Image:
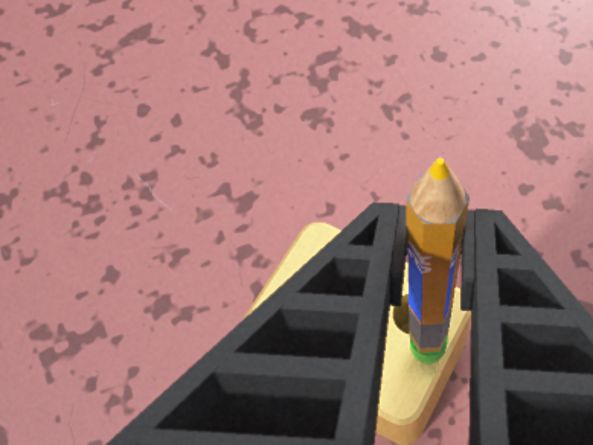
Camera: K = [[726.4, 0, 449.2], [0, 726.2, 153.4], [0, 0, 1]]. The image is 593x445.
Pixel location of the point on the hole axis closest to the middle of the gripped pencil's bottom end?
(414, 311)
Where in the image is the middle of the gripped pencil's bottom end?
(428, 345)
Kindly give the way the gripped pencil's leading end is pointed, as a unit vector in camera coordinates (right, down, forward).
[-0.04, 0.47, 0.88]
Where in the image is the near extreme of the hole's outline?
(414, 335)
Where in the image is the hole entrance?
(414, 313)
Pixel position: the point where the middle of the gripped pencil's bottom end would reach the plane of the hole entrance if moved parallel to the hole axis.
(428, 347)
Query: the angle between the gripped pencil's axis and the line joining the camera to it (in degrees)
13.5
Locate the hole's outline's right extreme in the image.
(436, 313)
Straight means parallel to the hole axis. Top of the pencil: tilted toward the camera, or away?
Toward
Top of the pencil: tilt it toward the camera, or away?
Away
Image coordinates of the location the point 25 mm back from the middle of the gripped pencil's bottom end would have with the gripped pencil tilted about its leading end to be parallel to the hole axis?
(428, 320)
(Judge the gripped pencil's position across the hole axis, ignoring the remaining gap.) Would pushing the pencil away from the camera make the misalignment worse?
No
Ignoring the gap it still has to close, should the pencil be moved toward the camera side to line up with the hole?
No
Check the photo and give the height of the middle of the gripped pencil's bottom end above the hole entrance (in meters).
0.0022
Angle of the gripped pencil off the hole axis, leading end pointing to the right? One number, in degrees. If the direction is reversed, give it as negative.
-0.5
